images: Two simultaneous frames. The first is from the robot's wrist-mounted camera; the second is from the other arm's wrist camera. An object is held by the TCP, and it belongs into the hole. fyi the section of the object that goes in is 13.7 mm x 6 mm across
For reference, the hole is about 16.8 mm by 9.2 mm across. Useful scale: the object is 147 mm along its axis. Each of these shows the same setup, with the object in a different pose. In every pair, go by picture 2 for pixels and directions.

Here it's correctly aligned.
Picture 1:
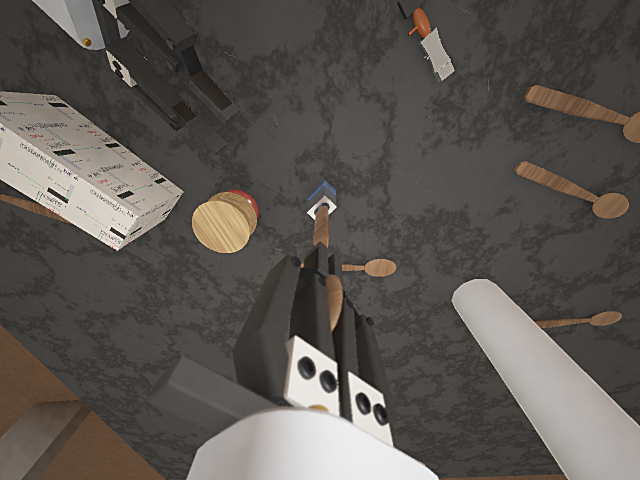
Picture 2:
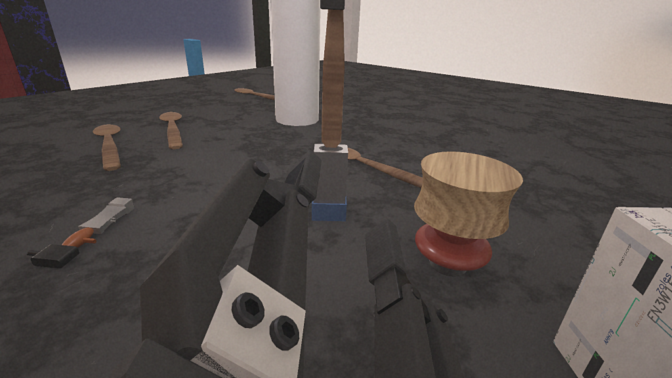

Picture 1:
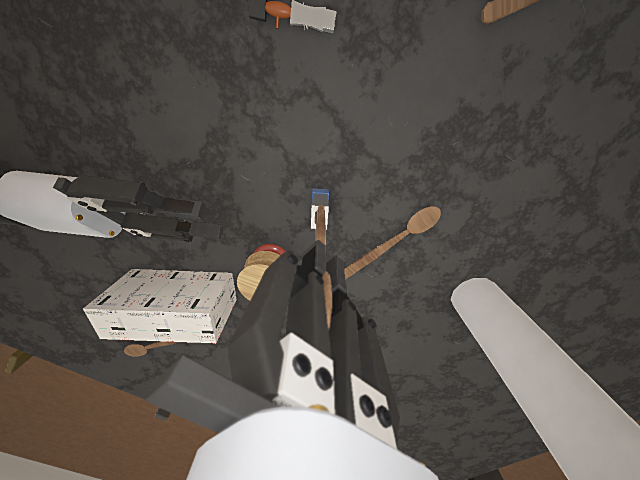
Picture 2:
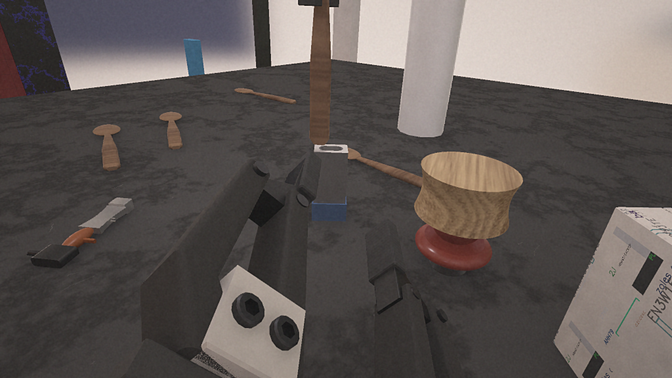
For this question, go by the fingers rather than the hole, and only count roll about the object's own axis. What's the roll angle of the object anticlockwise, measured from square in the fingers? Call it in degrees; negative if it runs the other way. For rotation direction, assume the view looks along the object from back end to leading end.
32
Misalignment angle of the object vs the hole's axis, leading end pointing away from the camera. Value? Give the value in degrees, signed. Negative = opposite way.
-1
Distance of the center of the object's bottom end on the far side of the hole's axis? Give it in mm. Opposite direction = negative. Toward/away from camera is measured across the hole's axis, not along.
0.2
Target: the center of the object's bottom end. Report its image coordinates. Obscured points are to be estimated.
(319, 144)

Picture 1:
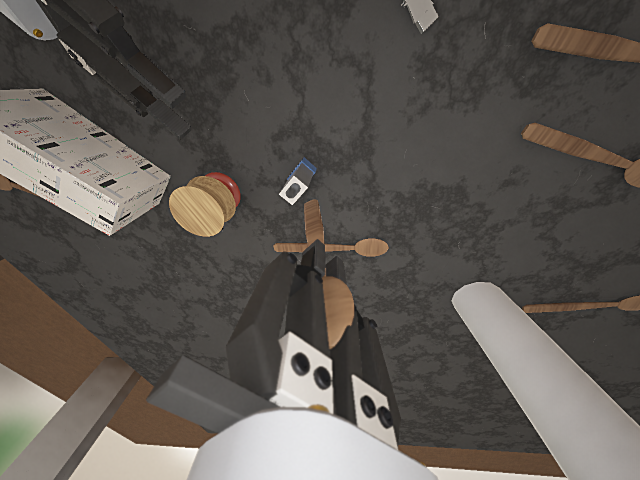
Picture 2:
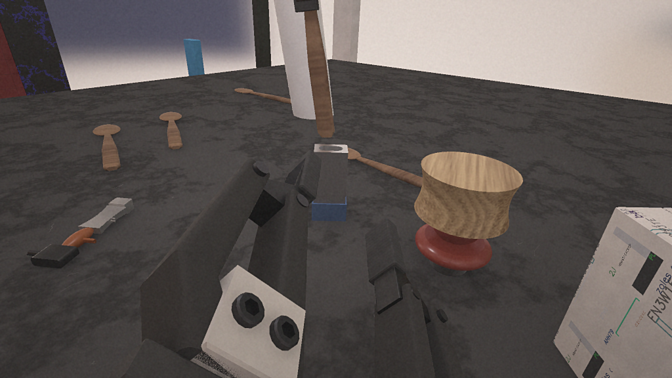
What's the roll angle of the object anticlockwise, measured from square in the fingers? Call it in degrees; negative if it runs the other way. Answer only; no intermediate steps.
-23
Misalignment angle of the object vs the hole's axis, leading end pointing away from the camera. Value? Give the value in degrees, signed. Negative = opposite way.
-7
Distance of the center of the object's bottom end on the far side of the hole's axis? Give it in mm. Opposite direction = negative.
18.4
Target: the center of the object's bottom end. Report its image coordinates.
(326, 137)
